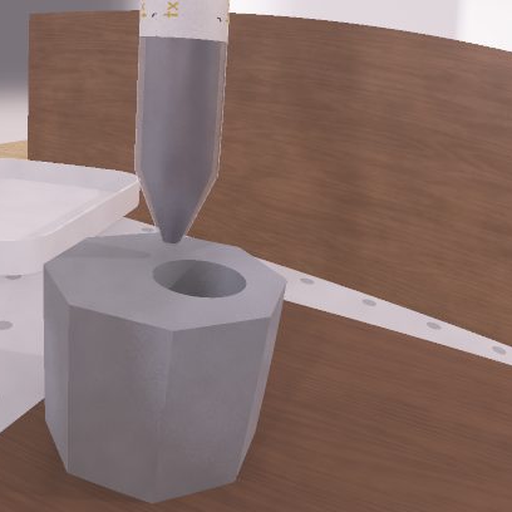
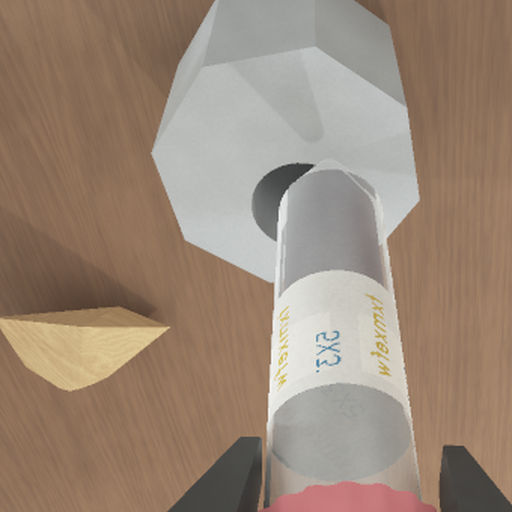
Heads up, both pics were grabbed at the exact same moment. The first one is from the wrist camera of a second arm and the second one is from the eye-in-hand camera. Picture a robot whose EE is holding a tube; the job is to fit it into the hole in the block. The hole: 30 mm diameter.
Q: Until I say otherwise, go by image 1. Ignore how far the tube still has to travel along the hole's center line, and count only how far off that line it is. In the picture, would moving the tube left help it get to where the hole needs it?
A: No
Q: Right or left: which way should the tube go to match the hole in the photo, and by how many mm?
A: Right, 10.3 mm
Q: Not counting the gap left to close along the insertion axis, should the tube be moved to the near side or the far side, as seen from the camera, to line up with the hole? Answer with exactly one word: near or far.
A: near
